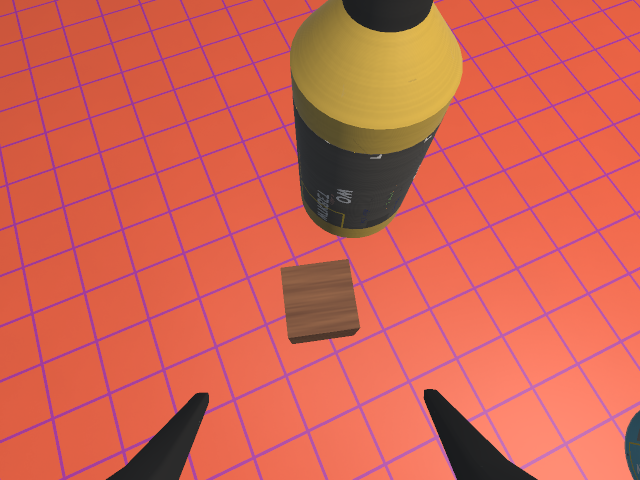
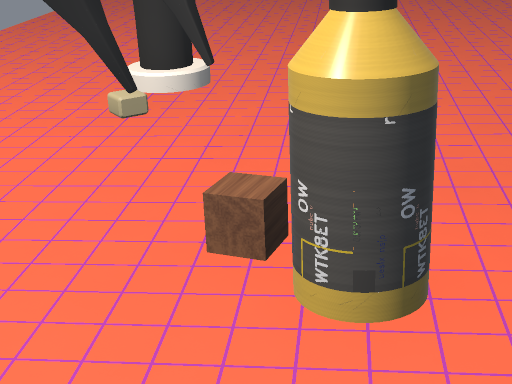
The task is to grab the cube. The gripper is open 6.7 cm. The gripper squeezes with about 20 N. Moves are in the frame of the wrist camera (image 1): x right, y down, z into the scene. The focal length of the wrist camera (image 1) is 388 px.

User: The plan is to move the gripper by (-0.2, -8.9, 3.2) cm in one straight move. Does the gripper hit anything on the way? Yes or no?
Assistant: Yes

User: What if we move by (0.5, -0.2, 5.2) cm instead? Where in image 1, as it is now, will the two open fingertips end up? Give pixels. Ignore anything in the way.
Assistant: (254, 346) and (404, 344)

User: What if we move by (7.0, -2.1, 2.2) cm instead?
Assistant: (416, 316) and (597, 314)

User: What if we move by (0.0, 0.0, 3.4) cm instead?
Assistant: (233, 362) and (401, 360)
